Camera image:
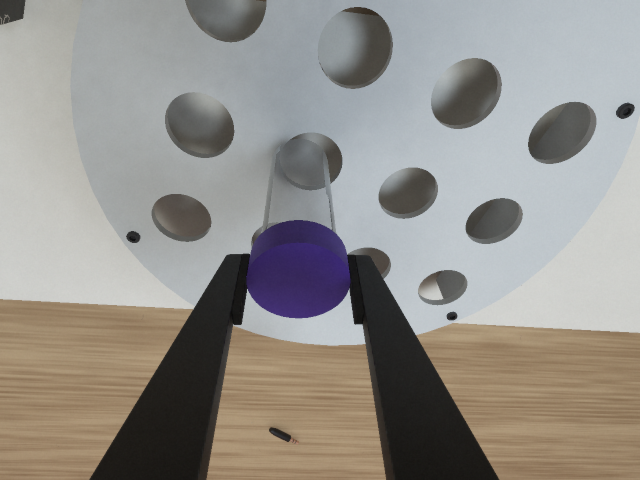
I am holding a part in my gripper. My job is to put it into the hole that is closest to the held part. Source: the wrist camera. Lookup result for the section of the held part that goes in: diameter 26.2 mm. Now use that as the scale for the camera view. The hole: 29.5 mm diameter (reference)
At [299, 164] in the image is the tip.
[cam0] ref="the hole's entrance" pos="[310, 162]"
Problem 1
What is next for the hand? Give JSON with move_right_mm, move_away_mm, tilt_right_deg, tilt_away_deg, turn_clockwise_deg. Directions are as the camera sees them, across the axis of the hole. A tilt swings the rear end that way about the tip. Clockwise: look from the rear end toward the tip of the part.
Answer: {"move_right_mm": 5.2, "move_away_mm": -0.4, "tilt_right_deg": 0, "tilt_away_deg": 0, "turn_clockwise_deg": 0}
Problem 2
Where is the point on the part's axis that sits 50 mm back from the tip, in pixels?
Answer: [299, 227]
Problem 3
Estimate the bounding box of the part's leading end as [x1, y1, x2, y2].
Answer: [274, 140, 325, 186]
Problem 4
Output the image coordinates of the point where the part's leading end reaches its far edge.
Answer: [300, 186]
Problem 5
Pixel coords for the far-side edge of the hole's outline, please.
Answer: [311, 190]
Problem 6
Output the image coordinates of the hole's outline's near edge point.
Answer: [310, 132]
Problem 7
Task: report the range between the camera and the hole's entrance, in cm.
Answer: 18.6 cm
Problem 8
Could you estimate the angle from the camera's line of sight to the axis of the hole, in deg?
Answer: 26 degrees
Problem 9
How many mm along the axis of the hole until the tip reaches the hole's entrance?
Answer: 1.1 mm
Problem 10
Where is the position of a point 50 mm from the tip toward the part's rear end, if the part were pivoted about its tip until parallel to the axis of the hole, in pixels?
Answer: [299, 227]
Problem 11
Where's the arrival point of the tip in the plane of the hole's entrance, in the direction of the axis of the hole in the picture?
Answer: [299, 163]
